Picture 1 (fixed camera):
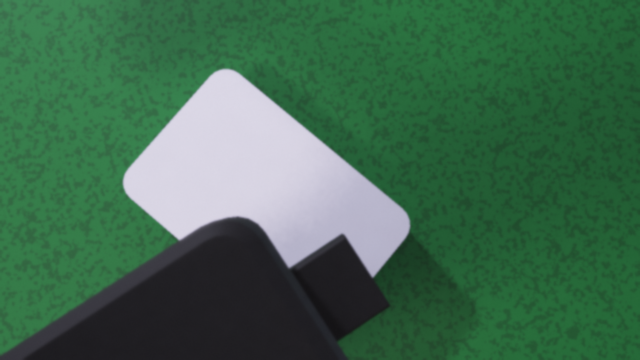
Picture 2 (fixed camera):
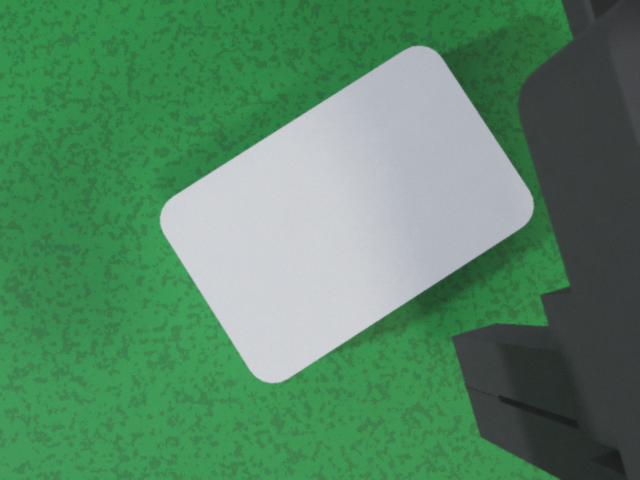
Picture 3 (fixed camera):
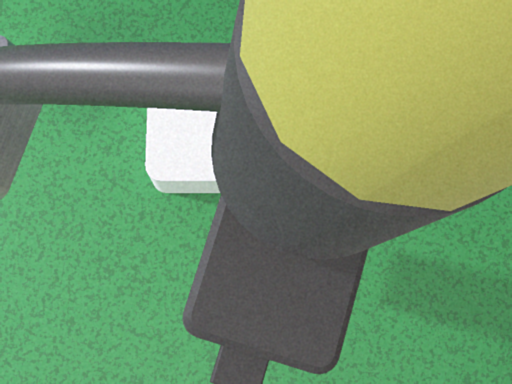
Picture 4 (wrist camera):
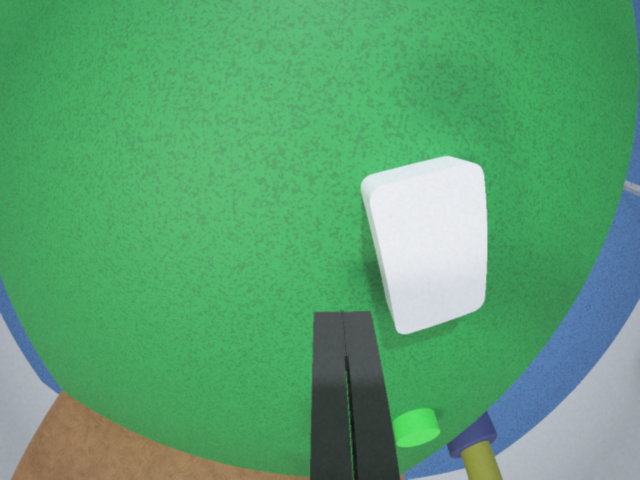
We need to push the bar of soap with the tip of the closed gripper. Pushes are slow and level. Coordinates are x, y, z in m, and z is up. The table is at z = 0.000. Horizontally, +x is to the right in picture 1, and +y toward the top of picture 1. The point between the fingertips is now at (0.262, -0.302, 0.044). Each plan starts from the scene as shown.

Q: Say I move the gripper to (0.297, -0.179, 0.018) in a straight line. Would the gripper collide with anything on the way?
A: Yes.

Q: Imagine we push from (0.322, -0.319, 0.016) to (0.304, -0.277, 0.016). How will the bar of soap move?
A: It slides along with almost no turn.

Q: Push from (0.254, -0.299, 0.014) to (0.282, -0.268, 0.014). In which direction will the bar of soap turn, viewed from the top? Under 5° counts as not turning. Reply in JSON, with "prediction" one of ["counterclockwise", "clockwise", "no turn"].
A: {"prediction": "no turn"}

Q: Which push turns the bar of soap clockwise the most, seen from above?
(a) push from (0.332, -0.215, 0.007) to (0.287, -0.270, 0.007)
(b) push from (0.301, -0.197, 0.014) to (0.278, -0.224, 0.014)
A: (a)

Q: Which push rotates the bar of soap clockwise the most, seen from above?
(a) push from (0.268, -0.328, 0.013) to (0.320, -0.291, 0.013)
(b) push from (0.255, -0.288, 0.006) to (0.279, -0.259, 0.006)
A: (b)
